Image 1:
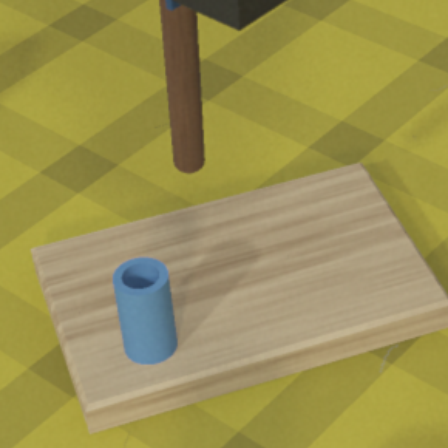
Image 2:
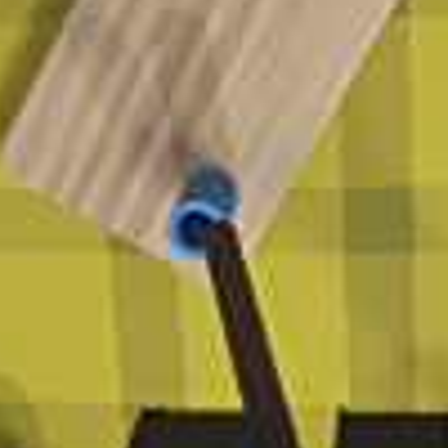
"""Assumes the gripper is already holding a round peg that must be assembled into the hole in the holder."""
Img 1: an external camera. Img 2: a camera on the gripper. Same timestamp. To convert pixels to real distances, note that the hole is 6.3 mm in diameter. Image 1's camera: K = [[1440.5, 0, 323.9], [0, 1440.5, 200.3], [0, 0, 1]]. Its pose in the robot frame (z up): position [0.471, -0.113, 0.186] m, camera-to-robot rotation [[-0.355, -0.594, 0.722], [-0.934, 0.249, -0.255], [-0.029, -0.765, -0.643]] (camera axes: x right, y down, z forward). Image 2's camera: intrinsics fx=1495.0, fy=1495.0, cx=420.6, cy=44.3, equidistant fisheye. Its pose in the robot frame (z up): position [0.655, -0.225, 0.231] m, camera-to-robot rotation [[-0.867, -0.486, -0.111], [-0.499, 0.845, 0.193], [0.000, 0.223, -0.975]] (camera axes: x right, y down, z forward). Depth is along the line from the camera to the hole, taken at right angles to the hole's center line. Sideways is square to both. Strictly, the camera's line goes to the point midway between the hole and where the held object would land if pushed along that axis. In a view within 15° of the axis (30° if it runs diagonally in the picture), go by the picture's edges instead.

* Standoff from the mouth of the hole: 23 mm
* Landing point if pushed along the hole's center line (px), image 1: [201, 267]
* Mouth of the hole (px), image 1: [140, 276]
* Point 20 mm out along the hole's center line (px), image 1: [126, 182]
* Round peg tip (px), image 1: [189, 161]
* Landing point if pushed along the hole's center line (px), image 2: [238, 181]
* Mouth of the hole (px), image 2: [196, 230]
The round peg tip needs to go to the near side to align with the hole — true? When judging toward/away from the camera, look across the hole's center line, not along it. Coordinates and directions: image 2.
No
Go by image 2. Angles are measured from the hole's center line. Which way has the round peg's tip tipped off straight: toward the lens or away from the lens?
Toward the lens, by 5°.
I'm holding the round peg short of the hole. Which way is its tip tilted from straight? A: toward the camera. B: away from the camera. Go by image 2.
A
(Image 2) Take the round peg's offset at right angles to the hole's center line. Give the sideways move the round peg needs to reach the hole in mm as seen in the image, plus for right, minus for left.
-3 mm
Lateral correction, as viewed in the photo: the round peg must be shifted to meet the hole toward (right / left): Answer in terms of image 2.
Left
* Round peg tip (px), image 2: [218, 234]
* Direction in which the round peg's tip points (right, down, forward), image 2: [-0.25, -0.41, 0.88]
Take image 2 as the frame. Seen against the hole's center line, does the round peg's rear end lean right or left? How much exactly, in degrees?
Right, 18 deg
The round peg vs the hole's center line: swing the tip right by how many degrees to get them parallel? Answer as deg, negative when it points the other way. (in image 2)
18
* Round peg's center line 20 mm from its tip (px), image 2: [241, 319]
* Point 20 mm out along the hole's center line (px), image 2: [175, 280]
